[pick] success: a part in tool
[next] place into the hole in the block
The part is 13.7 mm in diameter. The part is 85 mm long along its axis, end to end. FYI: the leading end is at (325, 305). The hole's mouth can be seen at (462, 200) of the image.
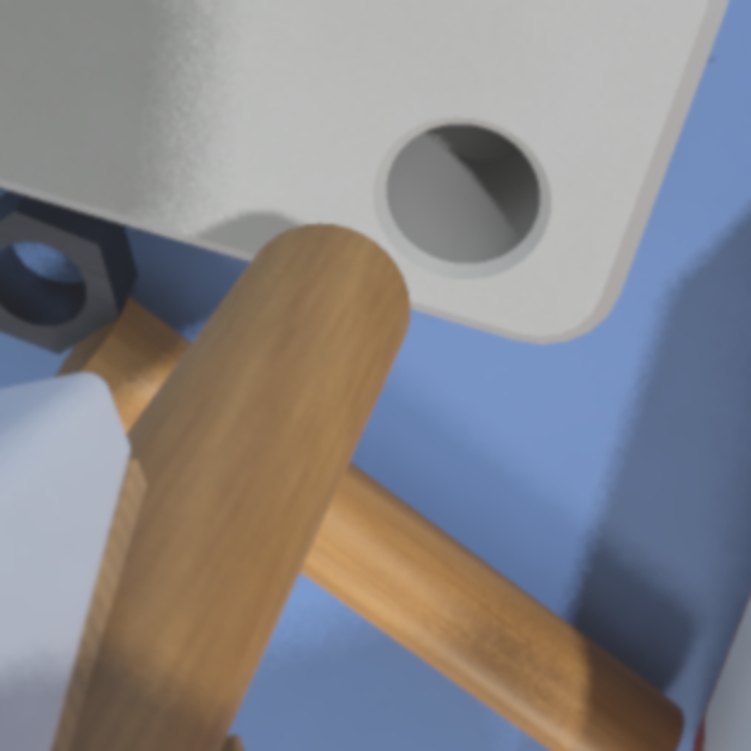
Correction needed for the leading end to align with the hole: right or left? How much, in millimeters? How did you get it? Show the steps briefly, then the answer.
Leading end at (325, 305), hole at (462, 200)
Gap along the axis ≈ 22.9 mm
Pushed straight in, it lands at (365, 183)
Its miss has a component of 97.9 px left
Scale that way ≈ 11.19 px/mm
Offset = 97.9 / 11.19 = 8.7 mm
Final answer: 8.7 mm right
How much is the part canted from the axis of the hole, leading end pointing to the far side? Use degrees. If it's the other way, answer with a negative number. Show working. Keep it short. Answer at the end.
Leading end at (325, 305)
50 mm back along its center line: (165, 583)
If it were straight, that would be at (197, 706)
The difference has a component of 103.0 px to the near side
At about 13.24 px/mm, that's 103.0 / 13.24 = 7.8 mm
Its back end leans asin(7.8 / 50) = 9° that way, so its leading end points to the far side
Final answer: 9
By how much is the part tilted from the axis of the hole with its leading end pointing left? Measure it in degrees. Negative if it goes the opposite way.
-4
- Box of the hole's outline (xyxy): [385, 128, 539, 269]
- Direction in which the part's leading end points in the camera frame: [0.10, -0.35, 0.93]
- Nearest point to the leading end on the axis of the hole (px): (434, 323)
